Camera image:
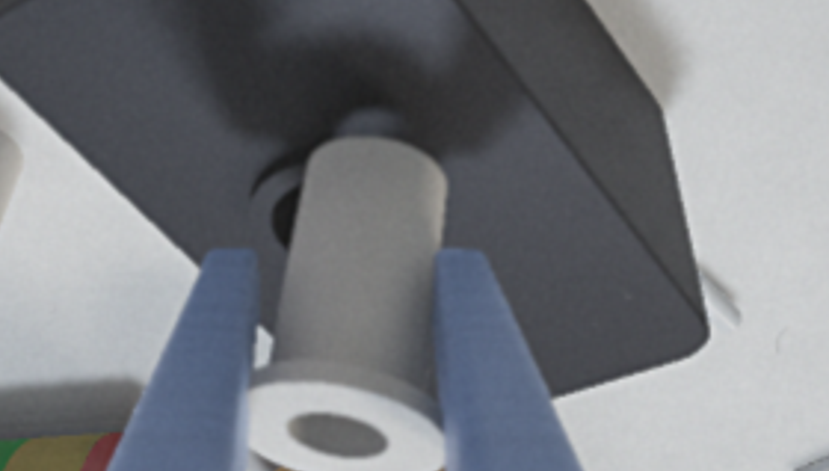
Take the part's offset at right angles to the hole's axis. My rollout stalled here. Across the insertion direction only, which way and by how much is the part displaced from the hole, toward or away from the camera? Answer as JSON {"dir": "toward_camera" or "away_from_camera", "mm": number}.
{"dir": "toward_camera", "mm": 9.6}

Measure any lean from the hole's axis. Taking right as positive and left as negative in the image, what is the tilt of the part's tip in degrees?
4°

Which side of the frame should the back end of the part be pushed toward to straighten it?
Right

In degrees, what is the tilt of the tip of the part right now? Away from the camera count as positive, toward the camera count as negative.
-9°

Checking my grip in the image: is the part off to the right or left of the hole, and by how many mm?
Right, 3.8 mm

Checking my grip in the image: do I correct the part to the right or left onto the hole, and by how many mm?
Left, 3.8 mm
